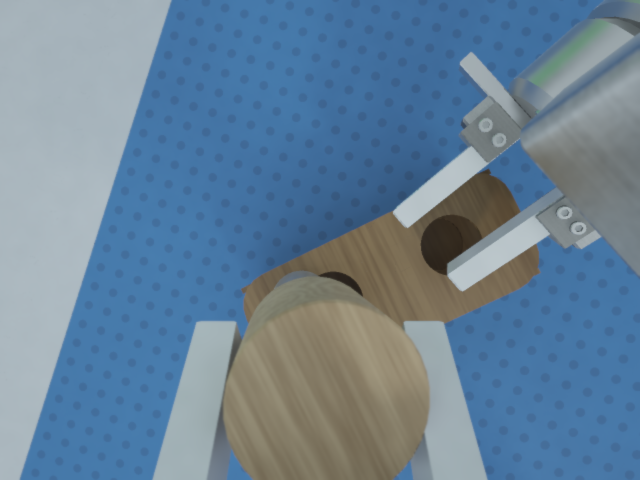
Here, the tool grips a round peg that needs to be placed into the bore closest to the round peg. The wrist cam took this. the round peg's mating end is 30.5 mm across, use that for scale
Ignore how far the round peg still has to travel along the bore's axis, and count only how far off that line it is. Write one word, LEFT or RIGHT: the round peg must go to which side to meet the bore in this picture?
RIGHT

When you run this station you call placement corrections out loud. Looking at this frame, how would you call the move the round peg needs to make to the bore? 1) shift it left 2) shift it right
2

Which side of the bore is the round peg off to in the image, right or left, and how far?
Left, 17 mm

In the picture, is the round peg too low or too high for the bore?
It's too high in the picture.

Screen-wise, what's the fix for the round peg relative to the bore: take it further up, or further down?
Take it further down on the screen.

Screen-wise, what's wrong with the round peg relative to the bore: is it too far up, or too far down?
It's too far up on the screen.

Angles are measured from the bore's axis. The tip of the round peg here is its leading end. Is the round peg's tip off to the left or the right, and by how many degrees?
The left, 9.0°

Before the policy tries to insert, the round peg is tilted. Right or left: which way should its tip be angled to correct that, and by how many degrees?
Right, 9.0 degrees
